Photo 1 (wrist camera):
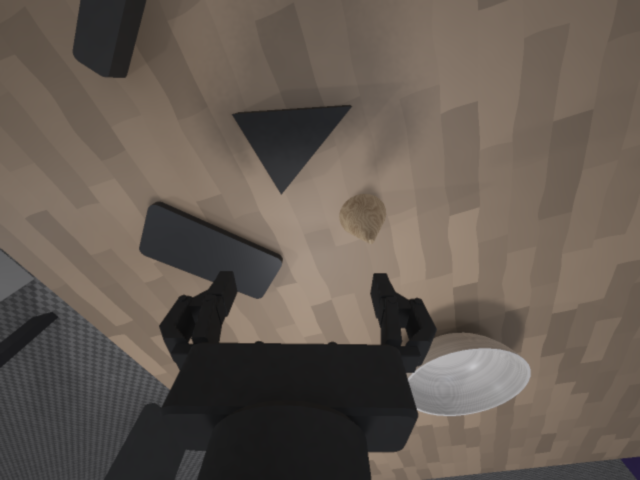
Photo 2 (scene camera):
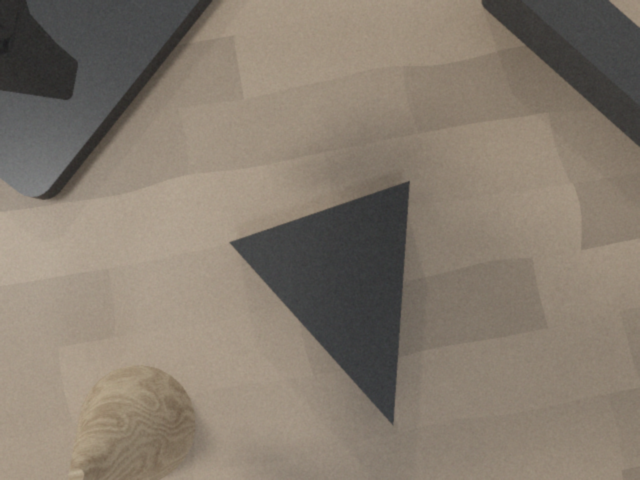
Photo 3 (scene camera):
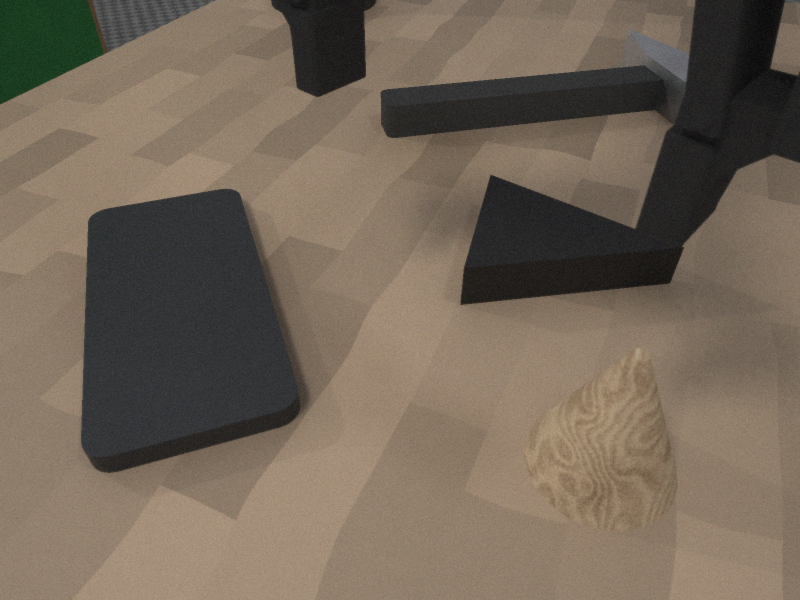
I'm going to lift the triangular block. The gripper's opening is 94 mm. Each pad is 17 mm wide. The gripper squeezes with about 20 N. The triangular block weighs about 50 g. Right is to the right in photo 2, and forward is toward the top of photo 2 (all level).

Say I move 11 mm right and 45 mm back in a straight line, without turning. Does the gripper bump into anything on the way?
No.
